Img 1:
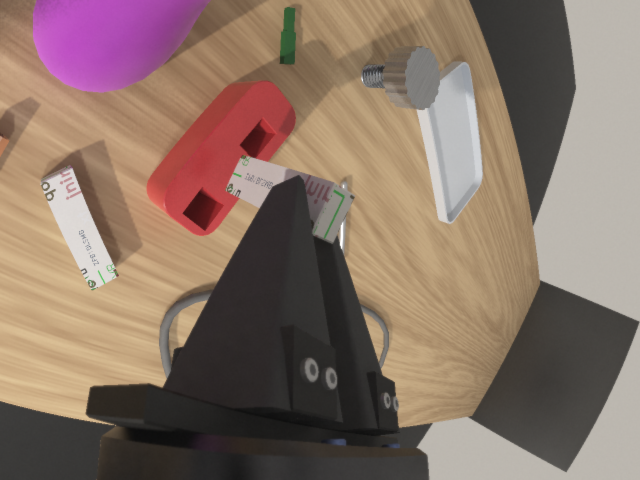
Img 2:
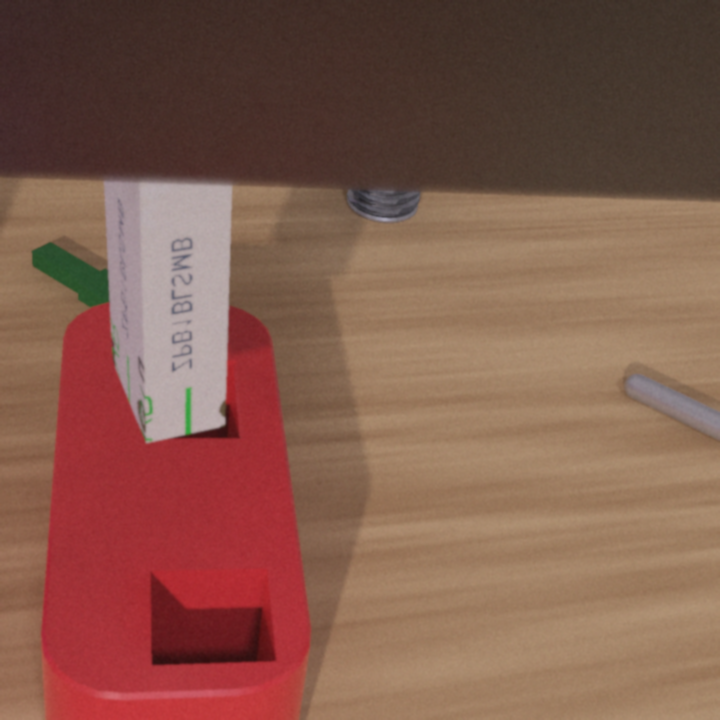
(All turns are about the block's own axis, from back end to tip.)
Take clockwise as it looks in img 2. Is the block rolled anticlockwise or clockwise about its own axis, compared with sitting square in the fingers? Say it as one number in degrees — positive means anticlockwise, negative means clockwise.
+15

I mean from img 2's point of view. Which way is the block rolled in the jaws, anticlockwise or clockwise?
anticlockwise
